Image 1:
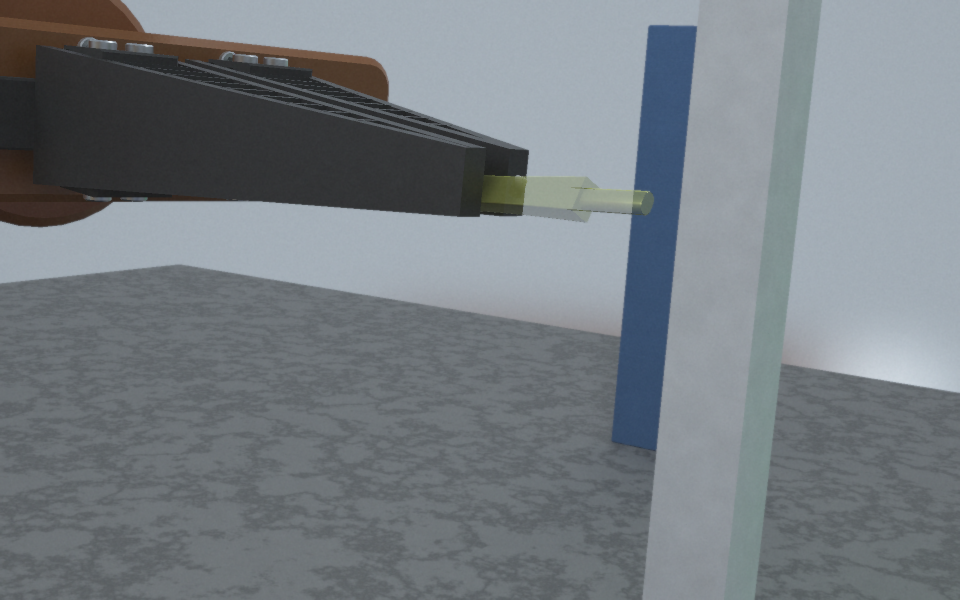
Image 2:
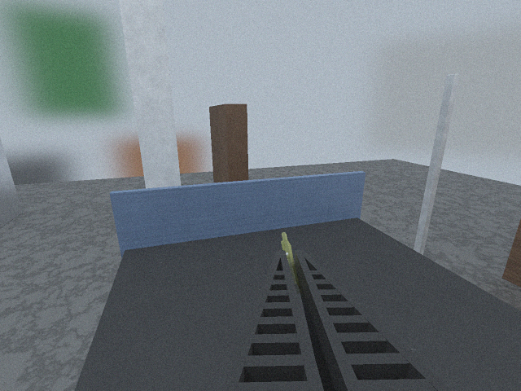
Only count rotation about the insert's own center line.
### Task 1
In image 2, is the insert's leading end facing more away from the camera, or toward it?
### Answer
away

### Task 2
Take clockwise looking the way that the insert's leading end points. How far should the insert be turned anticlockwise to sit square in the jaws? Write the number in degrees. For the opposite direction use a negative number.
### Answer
-29.7

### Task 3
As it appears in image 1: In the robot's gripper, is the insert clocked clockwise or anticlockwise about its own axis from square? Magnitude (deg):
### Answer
29.7° clockwise

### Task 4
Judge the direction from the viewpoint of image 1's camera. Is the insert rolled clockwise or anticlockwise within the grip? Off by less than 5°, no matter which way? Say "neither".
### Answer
clockwise

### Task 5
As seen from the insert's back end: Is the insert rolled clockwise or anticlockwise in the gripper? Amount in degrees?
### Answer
29.7° anticlockwise

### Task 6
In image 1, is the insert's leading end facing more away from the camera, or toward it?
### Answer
toward
